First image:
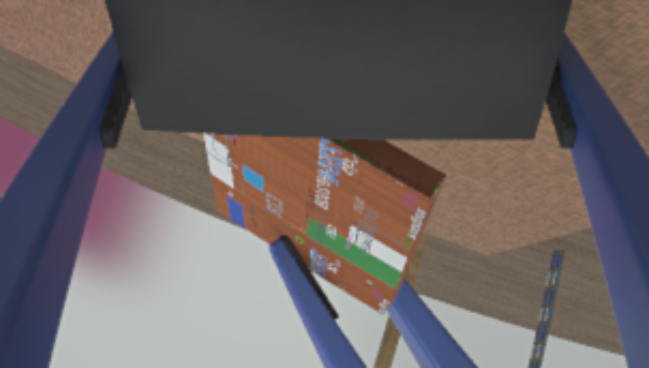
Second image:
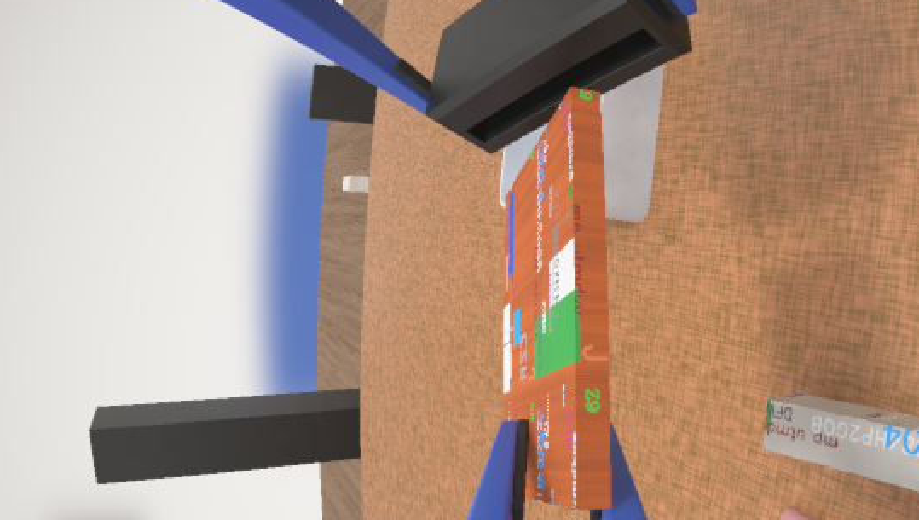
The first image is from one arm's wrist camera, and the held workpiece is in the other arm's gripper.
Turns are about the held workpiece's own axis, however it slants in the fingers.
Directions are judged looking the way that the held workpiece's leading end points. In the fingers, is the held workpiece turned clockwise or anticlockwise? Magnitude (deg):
17 degrees clockwise

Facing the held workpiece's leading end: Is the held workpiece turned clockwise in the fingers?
no

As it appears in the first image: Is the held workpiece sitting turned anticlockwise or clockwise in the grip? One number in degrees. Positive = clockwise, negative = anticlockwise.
-17
